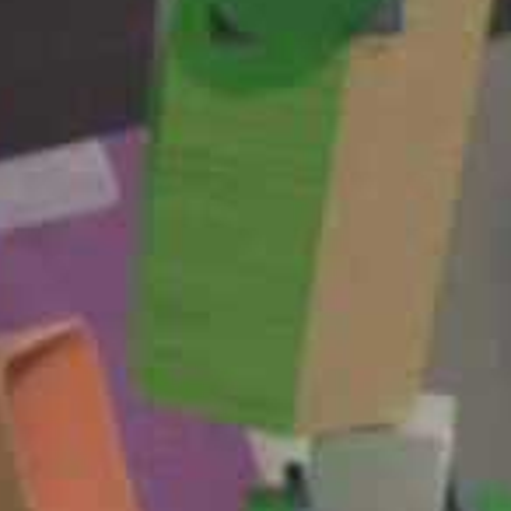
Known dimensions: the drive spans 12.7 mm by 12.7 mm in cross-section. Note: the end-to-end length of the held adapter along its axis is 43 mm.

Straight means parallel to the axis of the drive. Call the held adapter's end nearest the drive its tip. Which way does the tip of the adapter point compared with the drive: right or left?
Left
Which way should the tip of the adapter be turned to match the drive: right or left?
Right
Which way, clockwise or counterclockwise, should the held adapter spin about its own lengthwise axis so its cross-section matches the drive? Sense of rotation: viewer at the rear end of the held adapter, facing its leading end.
counterclockwise
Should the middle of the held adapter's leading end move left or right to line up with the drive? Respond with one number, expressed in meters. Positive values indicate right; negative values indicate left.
0.0118
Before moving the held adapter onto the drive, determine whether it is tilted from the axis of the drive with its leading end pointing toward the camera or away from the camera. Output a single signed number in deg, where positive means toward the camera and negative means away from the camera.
0
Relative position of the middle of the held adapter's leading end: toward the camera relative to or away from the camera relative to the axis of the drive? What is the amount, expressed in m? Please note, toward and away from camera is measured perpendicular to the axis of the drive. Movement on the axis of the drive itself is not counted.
0.0000 m
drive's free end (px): (385, 410)
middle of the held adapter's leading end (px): (262, 384)
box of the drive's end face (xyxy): [309, 385, 454, 438]
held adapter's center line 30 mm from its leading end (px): (309, 57)
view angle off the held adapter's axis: 72°
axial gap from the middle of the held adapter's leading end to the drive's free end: 0.0020 m
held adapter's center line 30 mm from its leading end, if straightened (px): (275, 54)
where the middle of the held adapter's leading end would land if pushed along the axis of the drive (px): (262, 403)
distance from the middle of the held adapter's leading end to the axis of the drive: 0.0118 m
